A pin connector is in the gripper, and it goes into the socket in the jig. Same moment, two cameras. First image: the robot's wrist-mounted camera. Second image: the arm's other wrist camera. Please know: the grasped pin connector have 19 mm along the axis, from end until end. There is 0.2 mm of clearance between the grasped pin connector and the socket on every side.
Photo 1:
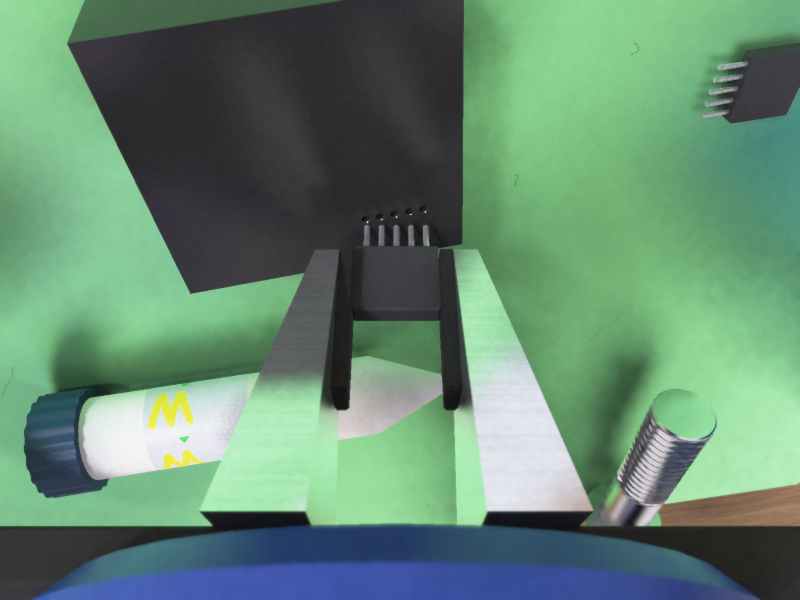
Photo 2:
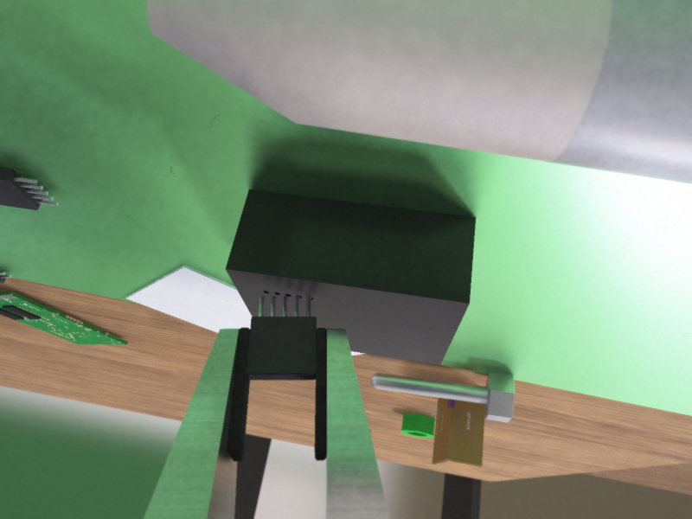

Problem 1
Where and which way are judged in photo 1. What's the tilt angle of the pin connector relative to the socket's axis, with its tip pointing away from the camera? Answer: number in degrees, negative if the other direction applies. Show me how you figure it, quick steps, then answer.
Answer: Tip at (396, 227)
10 mm back along its center line: (396, 272)
If it were straight, that would be at (407, 266)
The difference has a component of 4.1 px further from the camera
At about 4.32 px/mm, that's 4.1 / 4.32 = 0.9 mm
Its back end leans asin(0.9 / 10) = 5° that way, so its tip points nearer to the camera
Answer: -5

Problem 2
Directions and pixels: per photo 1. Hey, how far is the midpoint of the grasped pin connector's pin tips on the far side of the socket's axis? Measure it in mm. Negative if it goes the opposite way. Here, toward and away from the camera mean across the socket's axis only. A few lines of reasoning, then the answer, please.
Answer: Photo 1: tip at (396, 227), socket at (394, 214)
Photo 2: tip at (285, 296), socket at (287, 295)
Let g be the gap along the axis, d the offset away from photo 1's camera, and s the offset to the right in photo 1
s ≈ -0.3 mm
In photo 1 it looks 2.1 mm out along the axis: 0.64 g + 0.77 d = 2.1
In photo 2 it looks 0.5 mm out along the axis: 0.93 g - 0.33 d + 0.12 s = 0.5
Solving: g = 1.2 mm, d = 1.7 mm
Answer: 1.7

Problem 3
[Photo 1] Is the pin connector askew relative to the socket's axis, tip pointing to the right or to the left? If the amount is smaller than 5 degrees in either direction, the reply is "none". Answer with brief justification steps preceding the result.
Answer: Tip at (396, 227)
10 mm back along its center line: (396, 272)
If it were straight, that would be at (407, 266)
The difference has a component of 12.3 px to the left
At about 6.12 px/mm, that's 12.3 / 6.12 = 2.0 mm
Its back end leans asin(2.0 / 10) = 12° that way, so its tip points to the right
Answer: Right

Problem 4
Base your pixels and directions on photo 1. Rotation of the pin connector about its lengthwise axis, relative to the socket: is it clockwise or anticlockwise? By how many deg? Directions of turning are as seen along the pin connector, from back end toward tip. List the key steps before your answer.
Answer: Across its tip, its midline runs from (364, 227) to (428, 227)
Matched to the socket, that would run from (364, 228) to (428, 225)
So it's rolled about 4° clockwise
Answer: Clockwise, 4 degrees
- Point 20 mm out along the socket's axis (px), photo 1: (417, 297)
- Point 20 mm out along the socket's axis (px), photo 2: (267, 383)
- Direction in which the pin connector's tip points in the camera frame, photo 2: [-0.01, -0.84, 0.54]
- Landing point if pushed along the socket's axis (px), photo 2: (286, 292)
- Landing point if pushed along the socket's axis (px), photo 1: (395, 222)
